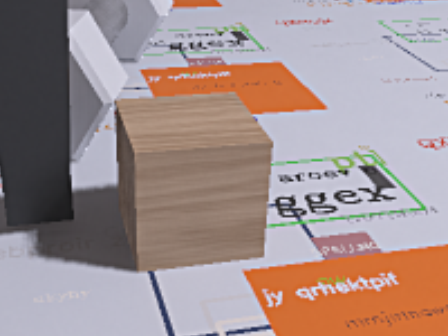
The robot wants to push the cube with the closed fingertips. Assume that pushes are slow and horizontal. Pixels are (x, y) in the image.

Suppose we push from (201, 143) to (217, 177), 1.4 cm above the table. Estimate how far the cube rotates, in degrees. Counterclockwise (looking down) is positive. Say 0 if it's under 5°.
-9
